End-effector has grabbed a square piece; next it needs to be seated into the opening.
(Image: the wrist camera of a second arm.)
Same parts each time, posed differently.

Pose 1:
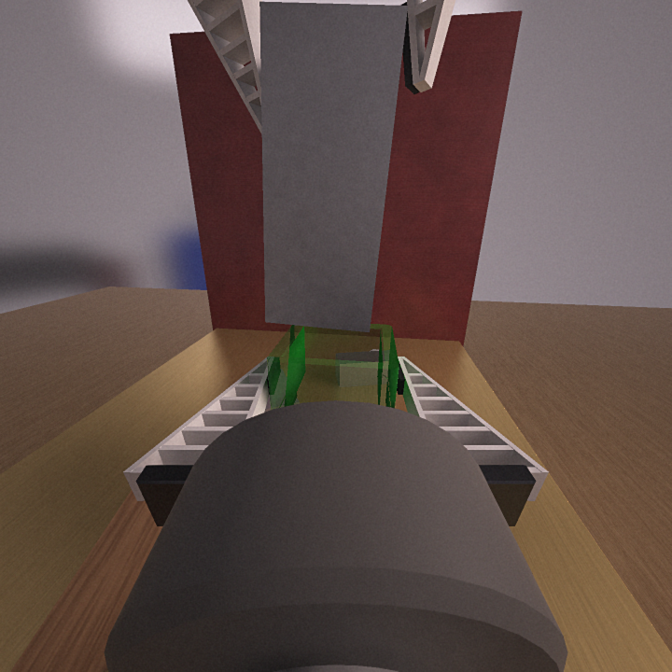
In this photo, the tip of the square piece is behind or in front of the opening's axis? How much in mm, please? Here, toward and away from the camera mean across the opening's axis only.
in front, 2 mm
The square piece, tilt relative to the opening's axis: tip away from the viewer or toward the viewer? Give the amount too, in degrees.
0°
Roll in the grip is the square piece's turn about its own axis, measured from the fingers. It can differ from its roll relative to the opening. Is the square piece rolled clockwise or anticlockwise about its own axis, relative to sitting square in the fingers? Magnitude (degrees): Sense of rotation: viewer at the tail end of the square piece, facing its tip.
anticlockwise, 24°
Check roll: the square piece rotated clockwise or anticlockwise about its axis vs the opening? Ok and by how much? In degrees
anticlockwise, 1°
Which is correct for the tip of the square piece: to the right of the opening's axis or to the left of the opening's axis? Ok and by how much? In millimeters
left, 7 mm
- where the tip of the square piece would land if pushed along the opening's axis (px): (323, 342)

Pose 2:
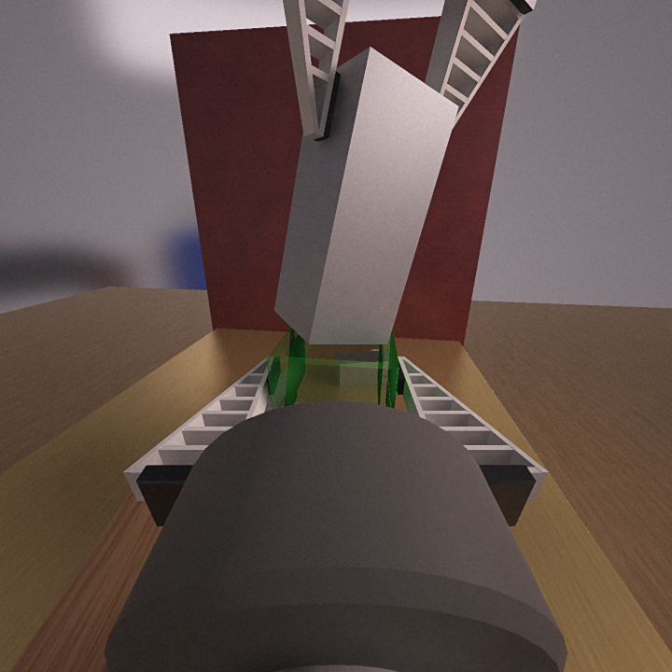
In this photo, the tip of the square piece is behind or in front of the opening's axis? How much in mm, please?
behind, 3 mm
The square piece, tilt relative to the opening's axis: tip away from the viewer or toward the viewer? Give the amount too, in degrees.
toward, 2°
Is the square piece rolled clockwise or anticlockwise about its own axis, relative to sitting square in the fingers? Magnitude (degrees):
0°
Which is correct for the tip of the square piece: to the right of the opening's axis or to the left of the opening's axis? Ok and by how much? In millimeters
left, 4 mm
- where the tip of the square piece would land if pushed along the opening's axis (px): (328, 337)

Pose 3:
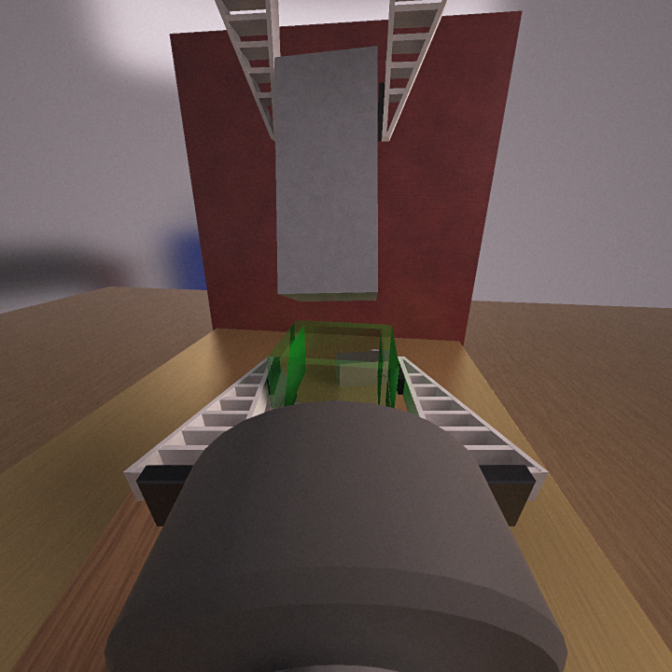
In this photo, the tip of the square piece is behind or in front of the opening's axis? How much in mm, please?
behind, 6 mm
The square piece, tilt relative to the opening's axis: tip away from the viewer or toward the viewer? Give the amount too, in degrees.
toward, 19°
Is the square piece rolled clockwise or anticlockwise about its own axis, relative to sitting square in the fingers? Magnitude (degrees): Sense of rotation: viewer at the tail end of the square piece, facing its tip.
clockwise, 1°
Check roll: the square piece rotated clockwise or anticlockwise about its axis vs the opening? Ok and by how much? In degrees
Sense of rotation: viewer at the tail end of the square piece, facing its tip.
0°
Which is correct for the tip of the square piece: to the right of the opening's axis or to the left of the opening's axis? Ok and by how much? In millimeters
left, 3 mm
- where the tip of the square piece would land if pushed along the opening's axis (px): (332, 335)

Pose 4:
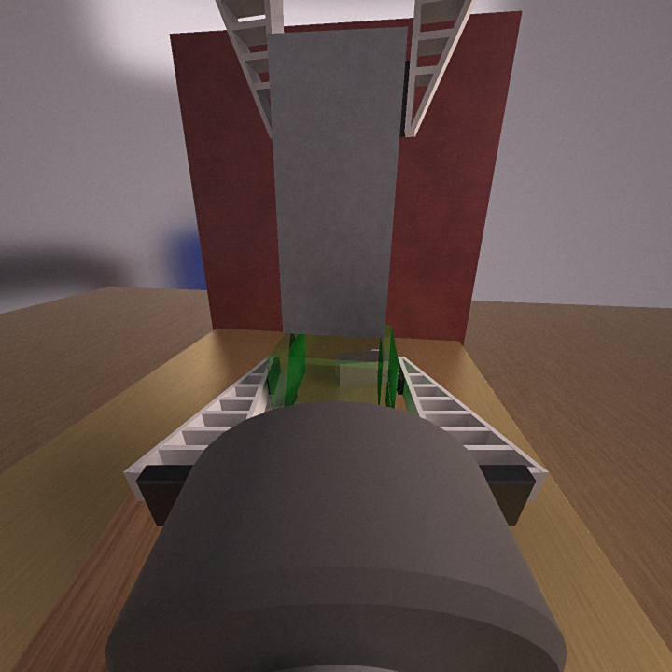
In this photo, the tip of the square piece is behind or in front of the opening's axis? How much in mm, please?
0 mm
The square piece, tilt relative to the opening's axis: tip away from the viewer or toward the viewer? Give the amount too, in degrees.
0°
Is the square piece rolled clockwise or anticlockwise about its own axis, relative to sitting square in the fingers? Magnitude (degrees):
anticlockwise, 8°
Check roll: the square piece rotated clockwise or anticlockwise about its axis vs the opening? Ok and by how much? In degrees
0°
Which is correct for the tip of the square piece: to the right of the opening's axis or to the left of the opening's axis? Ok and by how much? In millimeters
0 mm
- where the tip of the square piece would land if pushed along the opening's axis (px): (337, 340)

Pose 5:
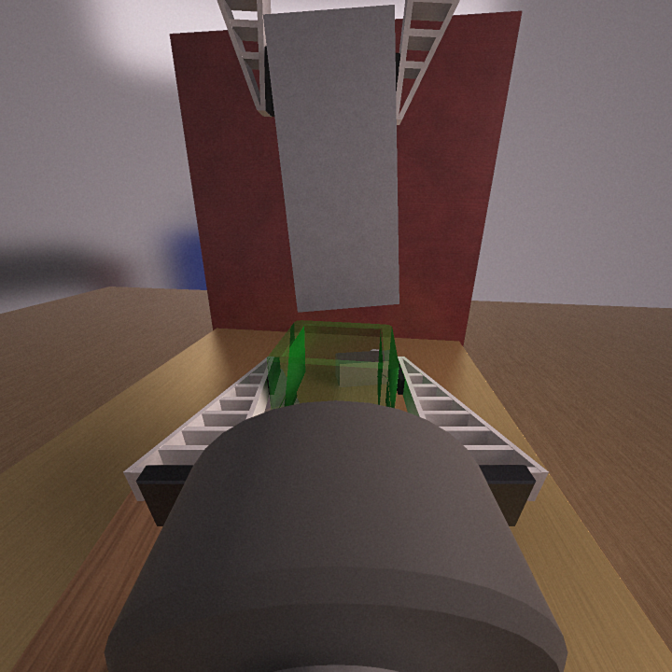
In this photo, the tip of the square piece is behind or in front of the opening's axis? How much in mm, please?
behind, 4 mm
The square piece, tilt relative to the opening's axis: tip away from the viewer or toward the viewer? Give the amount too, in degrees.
toward, 4°
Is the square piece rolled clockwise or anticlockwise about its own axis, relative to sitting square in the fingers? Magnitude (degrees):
anticlockwise, 5°
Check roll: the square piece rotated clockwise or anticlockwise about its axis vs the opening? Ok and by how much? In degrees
anticlockwise, 8°
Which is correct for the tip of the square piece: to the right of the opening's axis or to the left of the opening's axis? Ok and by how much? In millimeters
right, 3 mm
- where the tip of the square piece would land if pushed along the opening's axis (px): (344, 337)

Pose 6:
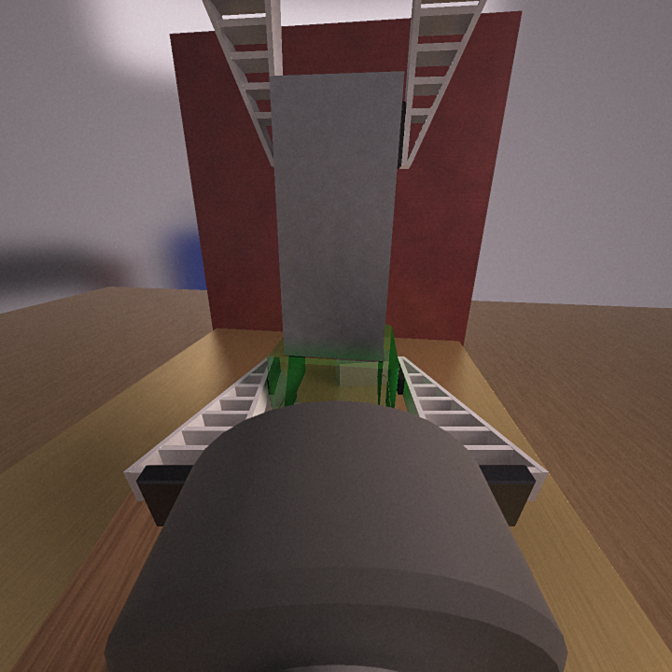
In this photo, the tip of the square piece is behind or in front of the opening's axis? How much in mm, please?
0 mm
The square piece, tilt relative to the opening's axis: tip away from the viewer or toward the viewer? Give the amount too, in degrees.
0°
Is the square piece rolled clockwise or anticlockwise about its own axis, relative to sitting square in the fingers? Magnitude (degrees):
0°
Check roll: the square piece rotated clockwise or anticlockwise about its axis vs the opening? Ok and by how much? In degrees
0°
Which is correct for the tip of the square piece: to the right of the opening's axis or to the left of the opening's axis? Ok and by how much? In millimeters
0 mm
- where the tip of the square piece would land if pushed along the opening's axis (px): (337, 340)

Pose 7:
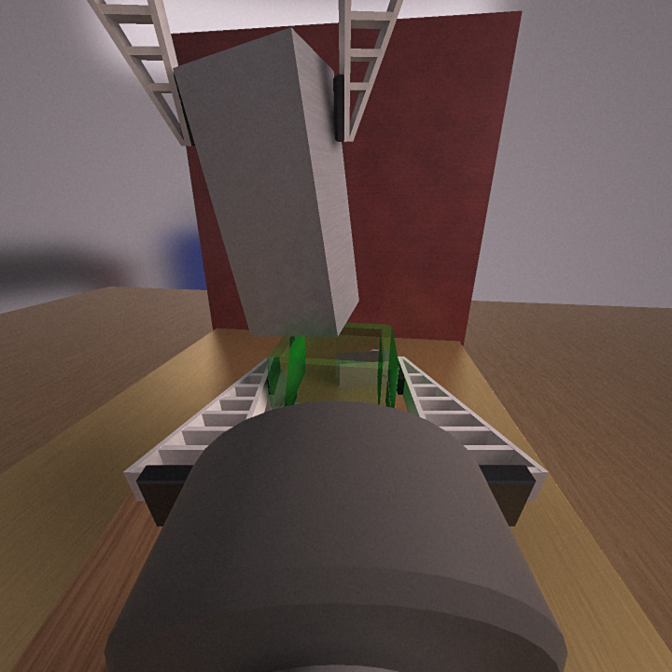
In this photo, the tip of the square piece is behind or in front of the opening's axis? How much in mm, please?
behind, 7 mm
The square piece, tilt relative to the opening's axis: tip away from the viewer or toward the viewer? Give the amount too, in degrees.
away, 4°
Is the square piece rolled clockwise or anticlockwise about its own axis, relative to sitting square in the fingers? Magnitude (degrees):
clockwise, 26°
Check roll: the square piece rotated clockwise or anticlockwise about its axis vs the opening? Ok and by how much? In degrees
clockwise, 10°
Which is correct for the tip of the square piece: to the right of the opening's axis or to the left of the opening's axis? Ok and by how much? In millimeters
left, 14 mm
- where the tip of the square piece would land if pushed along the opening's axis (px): (309, 334)

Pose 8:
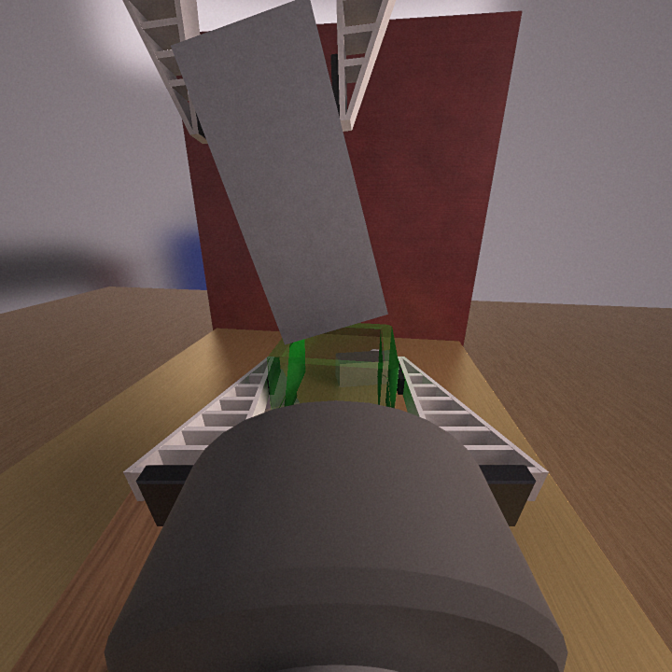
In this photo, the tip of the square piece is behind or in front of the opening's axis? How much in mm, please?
in front, 5 mm
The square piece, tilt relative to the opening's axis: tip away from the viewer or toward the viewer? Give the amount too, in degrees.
toward, 1°
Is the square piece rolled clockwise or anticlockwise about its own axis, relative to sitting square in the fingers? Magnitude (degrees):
anticlockwise, 9°
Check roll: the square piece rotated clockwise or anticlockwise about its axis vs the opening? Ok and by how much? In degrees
anticlockwise, 9°
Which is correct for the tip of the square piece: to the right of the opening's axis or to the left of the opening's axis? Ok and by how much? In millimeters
left, 2 mm
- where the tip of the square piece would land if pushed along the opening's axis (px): (333, 344)
